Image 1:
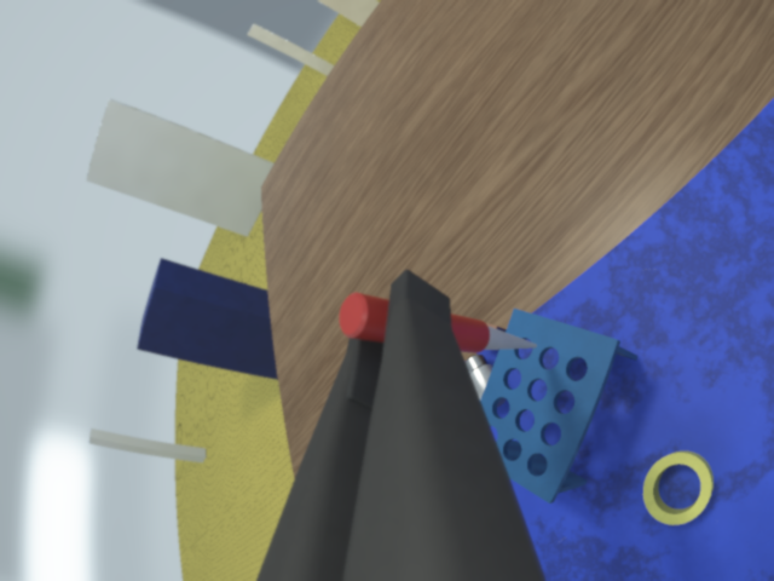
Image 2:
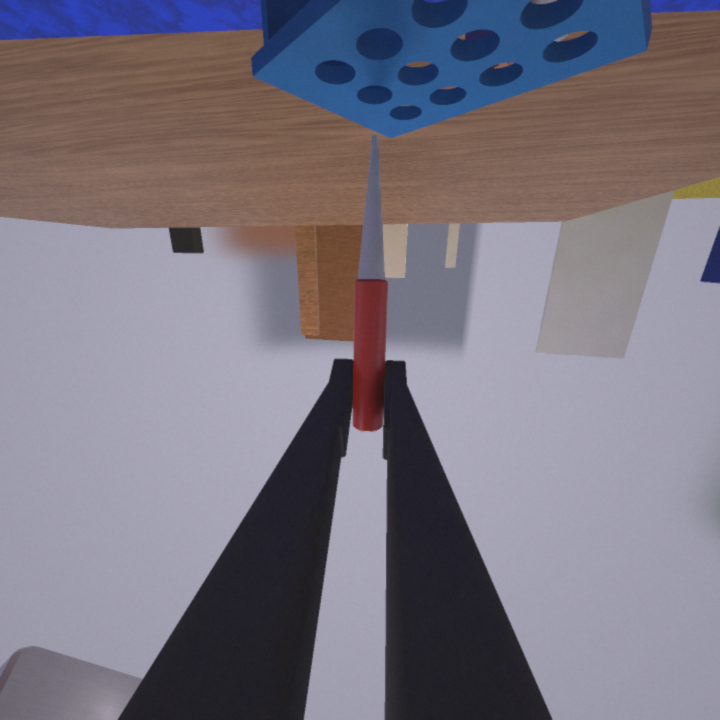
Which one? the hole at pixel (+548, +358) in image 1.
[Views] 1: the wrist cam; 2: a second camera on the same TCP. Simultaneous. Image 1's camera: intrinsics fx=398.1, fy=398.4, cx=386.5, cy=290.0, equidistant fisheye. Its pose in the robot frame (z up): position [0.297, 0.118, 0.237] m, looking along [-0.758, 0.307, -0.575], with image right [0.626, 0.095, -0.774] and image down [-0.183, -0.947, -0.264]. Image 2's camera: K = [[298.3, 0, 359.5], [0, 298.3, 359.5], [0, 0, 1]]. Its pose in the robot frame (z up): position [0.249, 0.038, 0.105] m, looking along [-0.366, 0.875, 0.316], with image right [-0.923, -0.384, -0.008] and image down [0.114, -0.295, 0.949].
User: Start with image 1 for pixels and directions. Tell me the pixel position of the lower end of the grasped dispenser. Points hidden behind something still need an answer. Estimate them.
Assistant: (534, 345)
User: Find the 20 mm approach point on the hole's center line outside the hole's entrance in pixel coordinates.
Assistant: (529, 352)
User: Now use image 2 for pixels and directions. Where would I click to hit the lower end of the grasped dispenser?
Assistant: (375, 136)
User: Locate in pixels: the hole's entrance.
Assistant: (374, 95)
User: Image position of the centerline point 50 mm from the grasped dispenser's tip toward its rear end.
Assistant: (371, 276)
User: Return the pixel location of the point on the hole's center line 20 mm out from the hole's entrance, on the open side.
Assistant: (373, 163)
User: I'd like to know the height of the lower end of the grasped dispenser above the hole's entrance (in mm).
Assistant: 10 mm
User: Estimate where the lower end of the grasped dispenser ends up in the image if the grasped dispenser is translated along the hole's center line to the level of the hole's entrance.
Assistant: (375, 104)
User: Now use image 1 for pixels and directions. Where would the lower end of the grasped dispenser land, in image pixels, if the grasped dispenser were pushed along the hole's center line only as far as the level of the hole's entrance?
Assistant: (544, 348)
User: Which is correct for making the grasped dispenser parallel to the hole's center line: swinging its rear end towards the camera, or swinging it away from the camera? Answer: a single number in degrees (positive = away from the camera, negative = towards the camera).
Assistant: 4.6
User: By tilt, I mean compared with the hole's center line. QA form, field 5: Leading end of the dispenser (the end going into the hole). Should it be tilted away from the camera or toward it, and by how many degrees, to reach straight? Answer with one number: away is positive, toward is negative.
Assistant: -4.6°
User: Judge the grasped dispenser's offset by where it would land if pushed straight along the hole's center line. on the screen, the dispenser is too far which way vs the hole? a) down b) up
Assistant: b
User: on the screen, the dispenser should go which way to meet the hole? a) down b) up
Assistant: a
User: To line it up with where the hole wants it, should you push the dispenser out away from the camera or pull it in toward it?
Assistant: Pull in
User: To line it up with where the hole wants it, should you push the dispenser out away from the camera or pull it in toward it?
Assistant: Pull in
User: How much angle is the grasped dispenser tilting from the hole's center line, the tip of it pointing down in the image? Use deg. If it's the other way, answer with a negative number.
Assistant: -4.2
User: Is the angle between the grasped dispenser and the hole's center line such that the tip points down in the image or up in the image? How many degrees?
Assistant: up, 4.2 deg
